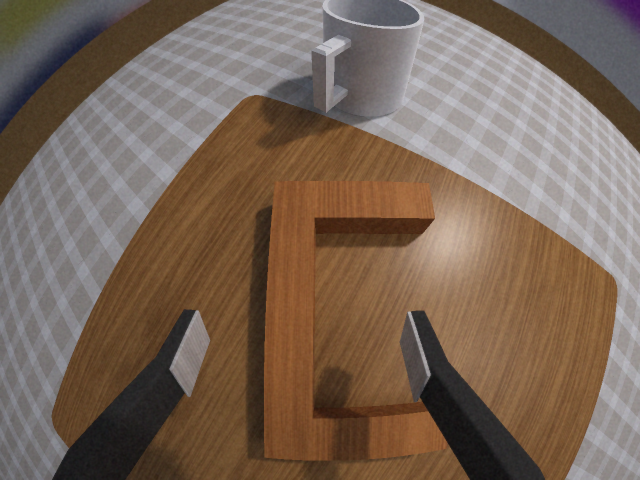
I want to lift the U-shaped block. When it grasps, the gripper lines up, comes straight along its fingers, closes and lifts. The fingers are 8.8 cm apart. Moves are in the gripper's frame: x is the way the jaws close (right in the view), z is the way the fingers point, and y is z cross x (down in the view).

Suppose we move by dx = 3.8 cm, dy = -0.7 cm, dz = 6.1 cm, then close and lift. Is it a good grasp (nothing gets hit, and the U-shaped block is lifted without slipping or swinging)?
No.
